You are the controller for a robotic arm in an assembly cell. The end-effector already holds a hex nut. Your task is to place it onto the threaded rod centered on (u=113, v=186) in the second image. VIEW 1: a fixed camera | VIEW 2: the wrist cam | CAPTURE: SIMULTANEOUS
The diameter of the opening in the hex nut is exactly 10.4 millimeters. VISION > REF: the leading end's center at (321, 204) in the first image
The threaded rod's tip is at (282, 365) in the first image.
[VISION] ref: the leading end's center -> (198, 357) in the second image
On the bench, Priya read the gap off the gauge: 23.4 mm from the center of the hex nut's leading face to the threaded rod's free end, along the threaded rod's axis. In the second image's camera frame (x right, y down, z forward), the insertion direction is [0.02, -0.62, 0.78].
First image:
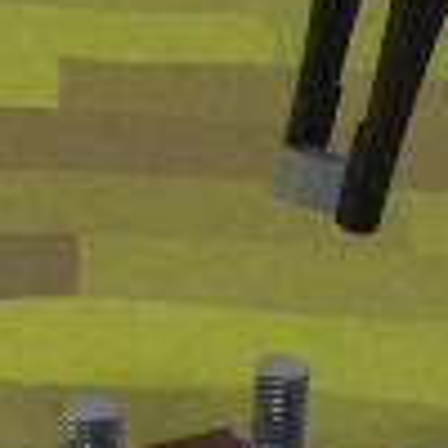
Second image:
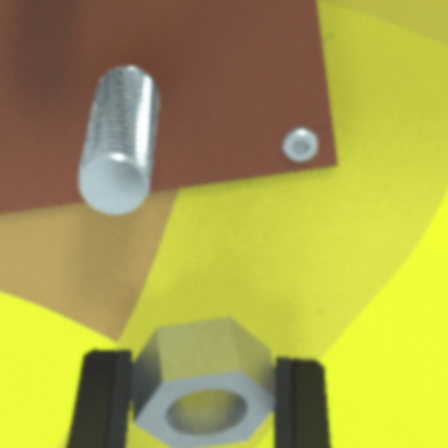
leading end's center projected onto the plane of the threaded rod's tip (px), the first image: (310, 329)
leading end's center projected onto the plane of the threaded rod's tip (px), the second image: (203, 254)
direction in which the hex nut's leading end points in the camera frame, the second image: [-0.12, -0.79, 0.60]
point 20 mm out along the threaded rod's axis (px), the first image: (291, 256)
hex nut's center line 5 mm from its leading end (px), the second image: (203, 389)
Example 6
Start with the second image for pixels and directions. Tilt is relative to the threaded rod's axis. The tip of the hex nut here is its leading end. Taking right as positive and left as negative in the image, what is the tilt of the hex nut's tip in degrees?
-10°
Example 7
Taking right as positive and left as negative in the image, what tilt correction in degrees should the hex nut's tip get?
10°
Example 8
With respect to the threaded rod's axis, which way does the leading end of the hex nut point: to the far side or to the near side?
near side
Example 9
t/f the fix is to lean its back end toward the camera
true
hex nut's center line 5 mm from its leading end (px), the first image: (328, 176)
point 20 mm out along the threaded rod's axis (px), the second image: (100, 270)
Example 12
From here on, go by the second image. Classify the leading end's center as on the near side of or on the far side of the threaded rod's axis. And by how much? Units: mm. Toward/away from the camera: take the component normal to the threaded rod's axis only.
far side, 9.8 mm
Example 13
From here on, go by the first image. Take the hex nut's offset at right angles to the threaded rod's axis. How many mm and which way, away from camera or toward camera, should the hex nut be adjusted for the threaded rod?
16.1 mm toward the camera.
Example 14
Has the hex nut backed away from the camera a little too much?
Yes
